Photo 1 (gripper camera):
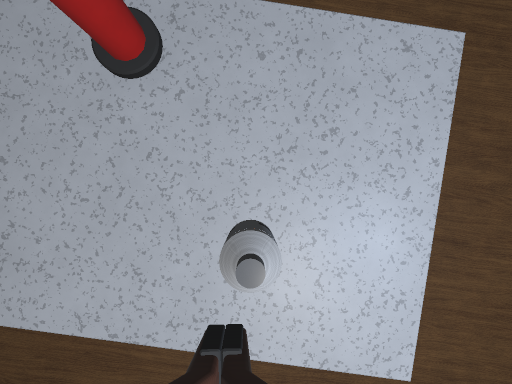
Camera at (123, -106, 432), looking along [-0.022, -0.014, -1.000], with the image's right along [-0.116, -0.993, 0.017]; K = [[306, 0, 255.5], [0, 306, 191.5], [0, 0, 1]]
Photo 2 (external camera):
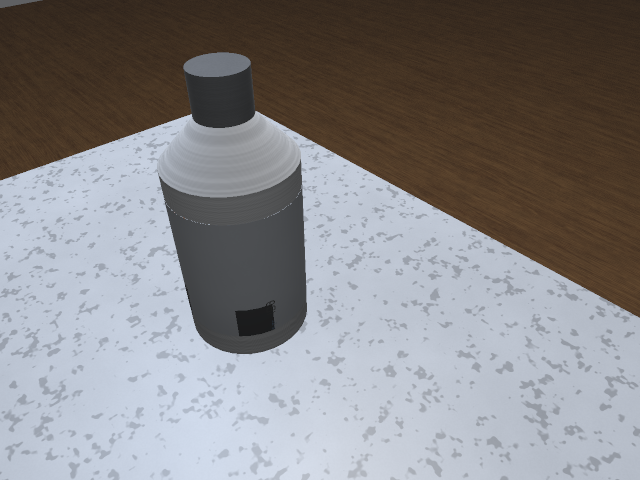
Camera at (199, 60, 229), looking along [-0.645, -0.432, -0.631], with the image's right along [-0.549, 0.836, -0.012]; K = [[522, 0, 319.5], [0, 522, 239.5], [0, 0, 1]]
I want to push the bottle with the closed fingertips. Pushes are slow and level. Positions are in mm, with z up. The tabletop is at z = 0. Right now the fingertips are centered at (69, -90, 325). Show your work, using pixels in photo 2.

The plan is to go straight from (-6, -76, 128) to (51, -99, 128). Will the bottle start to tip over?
Center of mass: (239, 229)
Path: (320, 83) to (204, 116)
The push is 128 mm up, and the edge of the base is 34 mm past the center of mass.
Tipping takes table friction over about 0.3, and most tables have more.
Answer: Yes
